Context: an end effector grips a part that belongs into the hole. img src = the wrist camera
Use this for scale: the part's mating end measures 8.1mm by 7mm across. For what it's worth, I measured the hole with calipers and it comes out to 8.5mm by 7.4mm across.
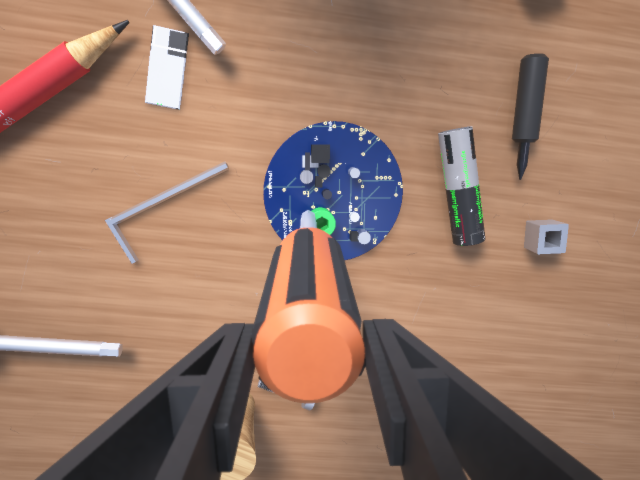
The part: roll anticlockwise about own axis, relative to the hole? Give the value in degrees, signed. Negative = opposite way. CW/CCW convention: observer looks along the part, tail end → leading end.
+1
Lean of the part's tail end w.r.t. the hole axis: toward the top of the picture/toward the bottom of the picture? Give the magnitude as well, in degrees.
2° down
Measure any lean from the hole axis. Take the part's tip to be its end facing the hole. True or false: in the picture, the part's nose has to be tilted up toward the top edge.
False
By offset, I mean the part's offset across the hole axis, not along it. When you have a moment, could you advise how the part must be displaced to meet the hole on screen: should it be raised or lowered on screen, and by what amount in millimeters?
Lowered, 4.4 mm
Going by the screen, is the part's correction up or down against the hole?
The correction is down on the screen.
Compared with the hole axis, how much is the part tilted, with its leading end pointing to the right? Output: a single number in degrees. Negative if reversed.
+3
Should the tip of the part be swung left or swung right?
It should be swung left.
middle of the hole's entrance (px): (321, 224)
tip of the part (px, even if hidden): (308, 216)
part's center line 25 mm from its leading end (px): (308, 226)
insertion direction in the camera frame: [-0.08, -0.23, 0.97]
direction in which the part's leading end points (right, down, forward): [-0.03, -0.25, 0.97]
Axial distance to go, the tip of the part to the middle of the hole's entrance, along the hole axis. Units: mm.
Hard to tell when looking along the axis: roughly 0 to 4 mm. A look from the side would settle it.
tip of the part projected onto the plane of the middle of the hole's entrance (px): (308, 216)
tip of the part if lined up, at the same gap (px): (321, 224)
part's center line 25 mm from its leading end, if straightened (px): (311, 225)
